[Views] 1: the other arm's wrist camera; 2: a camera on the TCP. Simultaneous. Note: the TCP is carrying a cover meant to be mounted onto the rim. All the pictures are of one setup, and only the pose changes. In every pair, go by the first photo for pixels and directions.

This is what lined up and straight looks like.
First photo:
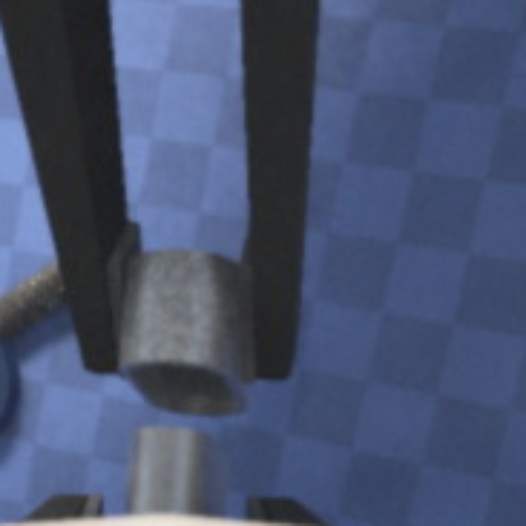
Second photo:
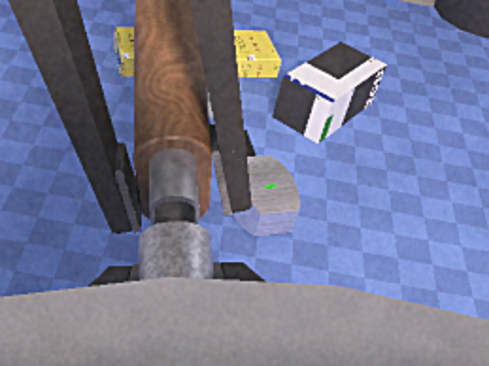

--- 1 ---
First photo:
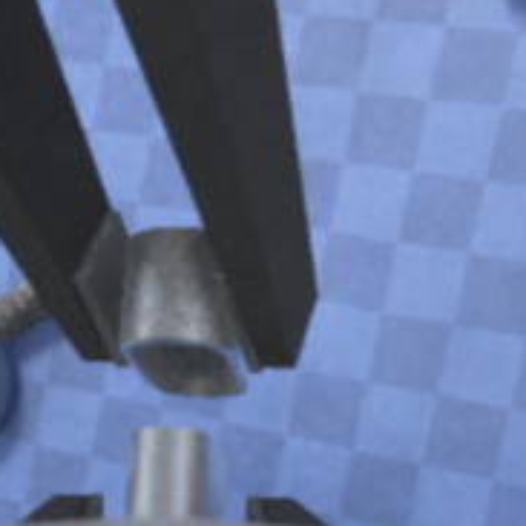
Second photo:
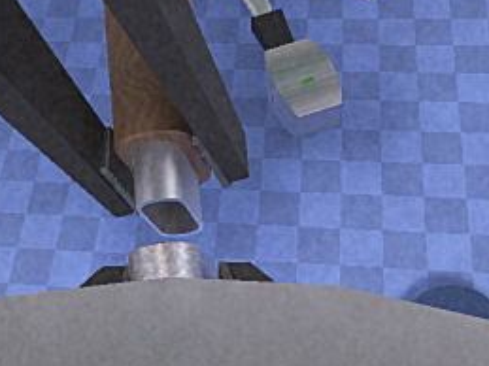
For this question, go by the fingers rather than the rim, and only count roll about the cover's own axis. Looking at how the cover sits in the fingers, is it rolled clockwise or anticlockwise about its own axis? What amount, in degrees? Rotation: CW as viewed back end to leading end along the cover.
13.5 degrees anticlockwise
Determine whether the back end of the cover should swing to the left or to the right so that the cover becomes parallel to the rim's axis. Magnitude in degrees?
0.4 degrees right
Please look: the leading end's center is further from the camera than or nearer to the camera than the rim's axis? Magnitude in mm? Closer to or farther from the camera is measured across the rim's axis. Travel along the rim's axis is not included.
0.9 mm nearer
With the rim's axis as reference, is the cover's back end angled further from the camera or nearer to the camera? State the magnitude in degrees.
0.1 degrees further
